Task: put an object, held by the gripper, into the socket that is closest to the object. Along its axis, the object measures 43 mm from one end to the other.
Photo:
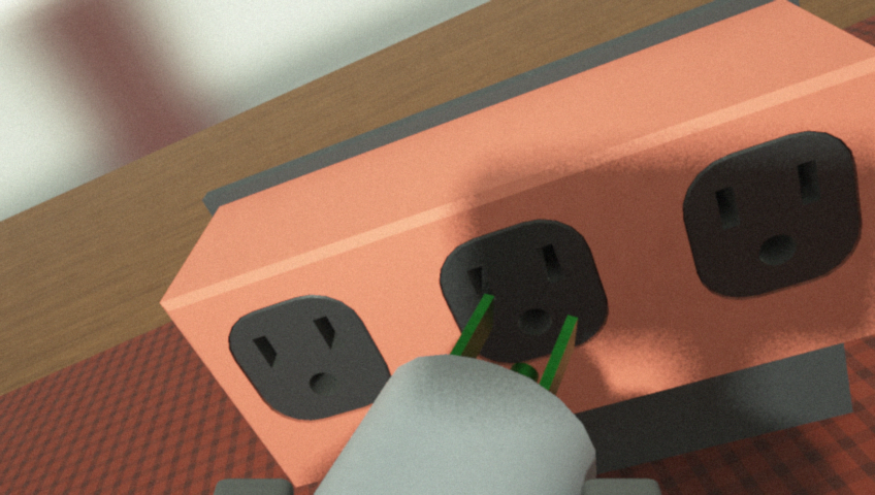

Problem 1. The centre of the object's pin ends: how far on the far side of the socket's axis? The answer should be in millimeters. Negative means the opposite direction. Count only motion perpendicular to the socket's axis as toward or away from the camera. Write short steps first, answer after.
Tip at (527, 344), socket at (524, 297)
Gap along the axis ≈ 17.3 mm
Pushed straight in, it lands at (519, 281)
Its miss has a component of 16.1 px towards the camera
Scale that way ≈ 4.66 px/mm
Offset = 16.1 / 4.66 = 3.5 mm
Final answer: -3.5

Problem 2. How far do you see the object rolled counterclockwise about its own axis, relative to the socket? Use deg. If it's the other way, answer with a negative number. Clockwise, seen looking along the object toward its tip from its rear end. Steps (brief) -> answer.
Across its tip, its midline runs from (484, 332) to (573, 357)
Matched to the socket, that would run from (487, 345) to (571, 343)
So it's rolled about 22° clockwise
Final answer: -22

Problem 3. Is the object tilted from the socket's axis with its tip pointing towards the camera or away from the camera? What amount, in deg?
towards, 1°

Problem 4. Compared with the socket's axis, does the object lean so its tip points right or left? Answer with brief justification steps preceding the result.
Tip at (527, 344)
20 mm back along its center line: (482, 442)
If it were straight, that would be at (541, 443)
The difference has a component of 59.0 px left
At about 7.65 px/mm, that's 59.0 / 7.65 = 7.7 mm
Its rear end leans asin(7.7 / 20) = 23° that way, so its tip points right
Final answer: right

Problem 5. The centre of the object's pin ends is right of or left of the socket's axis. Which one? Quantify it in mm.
left, 0.6 mm
